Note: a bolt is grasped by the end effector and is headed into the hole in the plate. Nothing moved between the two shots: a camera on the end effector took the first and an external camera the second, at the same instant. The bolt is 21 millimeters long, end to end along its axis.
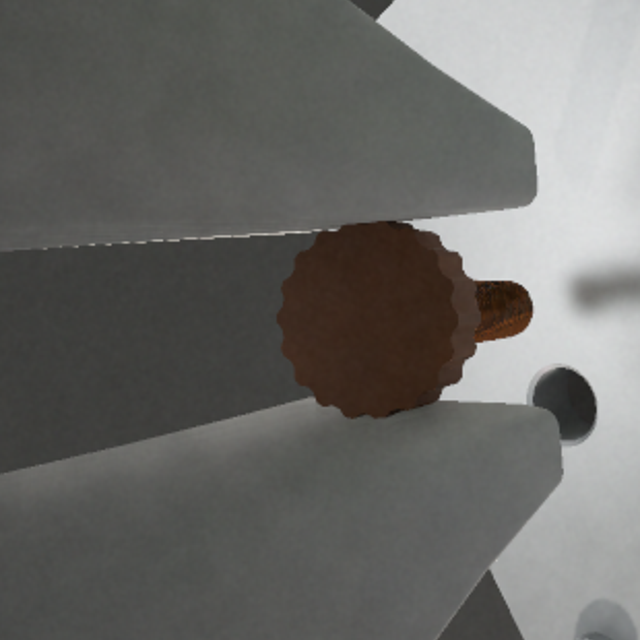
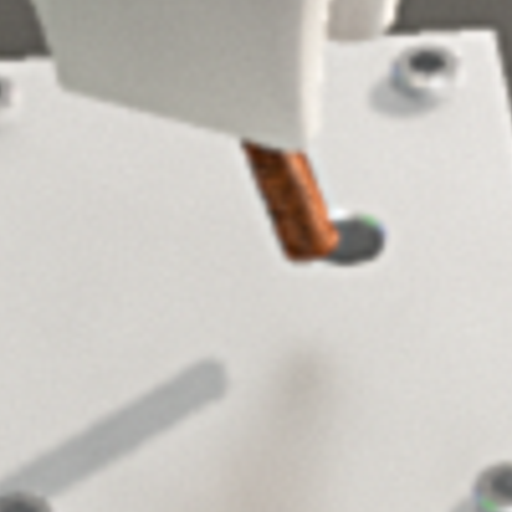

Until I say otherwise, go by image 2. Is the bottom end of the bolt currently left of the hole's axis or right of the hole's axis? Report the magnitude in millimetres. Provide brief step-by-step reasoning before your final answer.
Tip at (311, 247), hole at (345, 238)
Gap along the axis ≈ 5.0 mm
Pushed straight in, it lands at (311, 303)
Its miss has a component of 34.6 px left
Scale that way ≈ 14.51 px/mm
Offset = 34.6 / 14.51 = 2.4 mm
Answer: left, 2.4 mm
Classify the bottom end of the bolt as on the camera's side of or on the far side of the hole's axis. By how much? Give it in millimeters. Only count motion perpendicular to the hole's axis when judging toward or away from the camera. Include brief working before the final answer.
Image 2: tip at (311, 247), hole at (345, 238)
Image 1: tip at (507, 309), hole at (561, 405)
Let g be the gap along the axis, d the offset away from image 2's camera, and s the offset to the right in image 2
s ≈ -2.4 mm
In image 2 it looks -0.6 mm out along the axis: 0.78 g + 0.62 d = -0.6
In image 1 it looks -7.4 mm across the axis (down is positive): 1.0 d + 0.06 s = -7.4
Solving: g = 5.0 mm, d = -7.3 mm
Answer: camera's side, 7.3 mm
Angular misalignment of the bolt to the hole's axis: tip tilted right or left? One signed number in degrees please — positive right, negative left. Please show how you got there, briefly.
Tip at (311, 247)
10 mm back along its center line: (266, 132)
If it were straight, that would be at (310, 130)
The difference has a component of 43.9 px left
At about 14.96 px/mm, that's 43.9 / 14.96 = 2.9 mm
Its back end leans asin(2.9 / 10) = 17° that way, so its tip points right
Answer: 17
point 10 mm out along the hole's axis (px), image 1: (479, 435)
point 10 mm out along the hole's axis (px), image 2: (346, 124)
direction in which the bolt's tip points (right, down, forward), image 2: [0.35, 0.78, 0.52]
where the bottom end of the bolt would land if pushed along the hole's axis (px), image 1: (546, 301)
